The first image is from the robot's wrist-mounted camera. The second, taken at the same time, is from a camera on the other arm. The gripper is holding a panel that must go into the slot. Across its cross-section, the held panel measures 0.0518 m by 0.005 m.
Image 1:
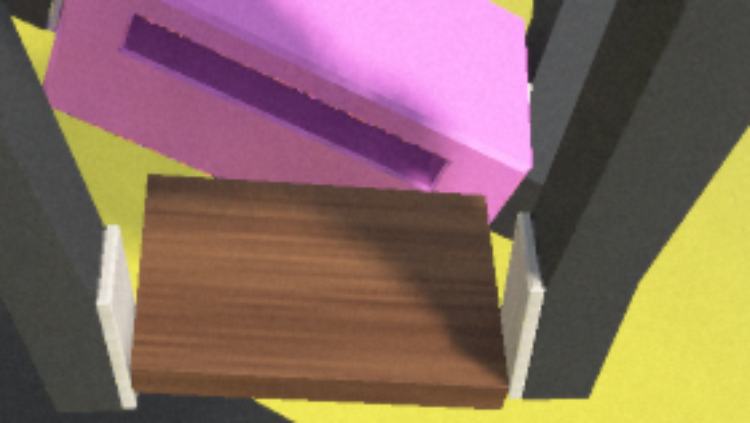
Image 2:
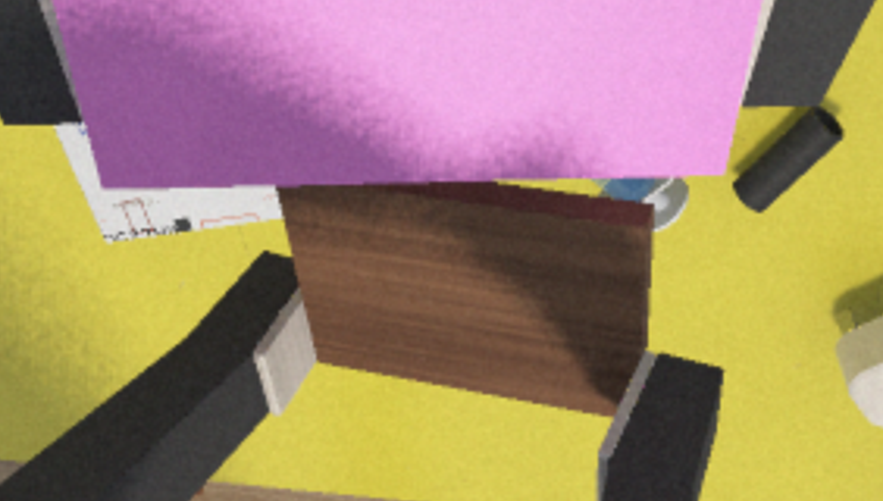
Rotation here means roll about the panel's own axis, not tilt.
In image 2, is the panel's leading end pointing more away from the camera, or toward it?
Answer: Toward
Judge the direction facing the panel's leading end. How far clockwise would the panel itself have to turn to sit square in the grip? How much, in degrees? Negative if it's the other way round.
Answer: 6
